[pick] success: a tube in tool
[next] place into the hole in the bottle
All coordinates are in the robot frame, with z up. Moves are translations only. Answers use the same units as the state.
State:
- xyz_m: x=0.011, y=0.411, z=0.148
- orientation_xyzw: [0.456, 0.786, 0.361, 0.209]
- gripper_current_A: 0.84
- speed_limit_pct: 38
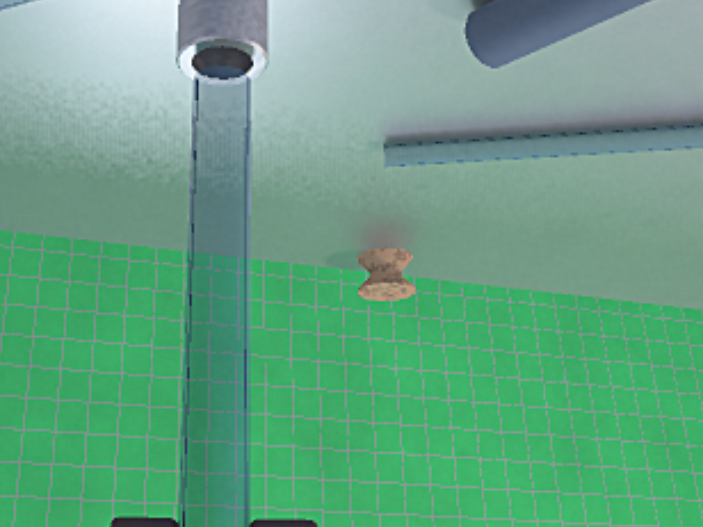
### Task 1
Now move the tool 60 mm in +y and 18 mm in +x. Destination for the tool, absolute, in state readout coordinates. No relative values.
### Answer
x=0.029, y=0.471, z=0.148
